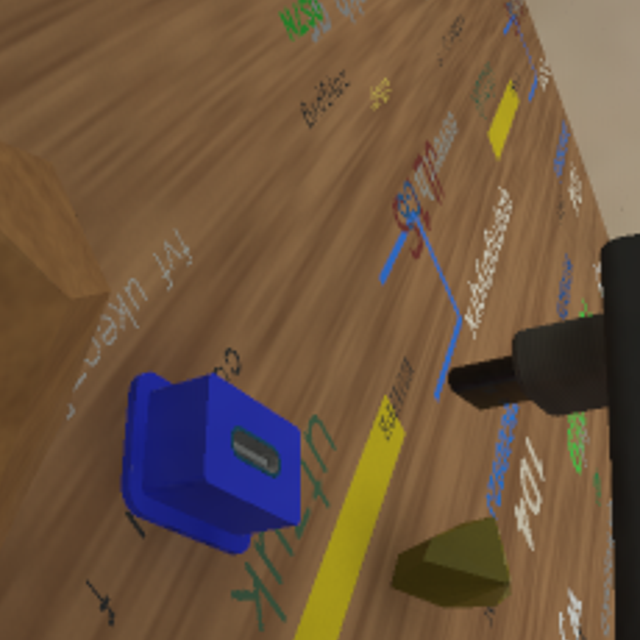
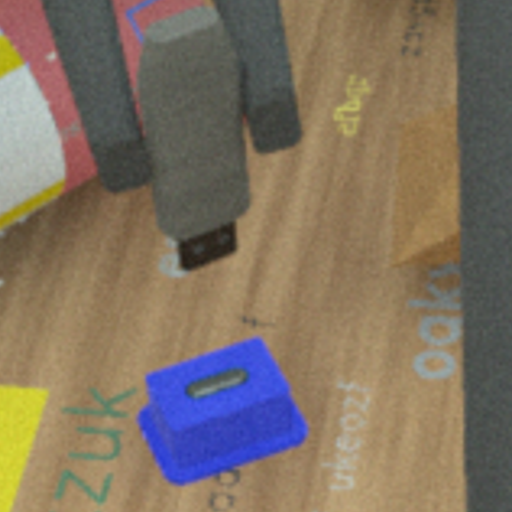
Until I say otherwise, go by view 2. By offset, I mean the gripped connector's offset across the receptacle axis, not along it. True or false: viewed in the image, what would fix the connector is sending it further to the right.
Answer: False

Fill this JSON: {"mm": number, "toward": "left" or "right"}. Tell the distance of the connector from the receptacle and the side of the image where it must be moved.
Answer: {"mm": 0.9, "toward": "left"}

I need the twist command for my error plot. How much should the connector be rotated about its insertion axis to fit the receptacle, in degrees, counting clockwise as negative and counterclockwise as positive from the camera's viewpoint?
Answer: -6.1°

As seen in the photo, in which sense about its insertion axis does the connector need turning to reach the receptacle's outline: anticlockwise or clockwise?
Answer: clockwise

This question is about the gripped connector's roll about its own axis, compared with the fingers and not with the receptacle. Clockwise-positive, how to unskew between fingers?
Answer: +18.0°

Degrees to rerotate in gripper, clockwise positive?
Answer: +18.0°

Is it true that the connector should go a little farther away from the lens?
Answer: Yes

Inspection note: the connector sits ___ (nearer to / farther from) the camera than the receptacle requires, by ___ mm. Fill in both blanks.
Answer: Nearer to, 1.2 mm

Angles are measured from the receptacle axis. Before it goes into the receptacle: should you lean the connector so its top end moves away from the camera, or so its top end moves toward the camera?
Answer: toward
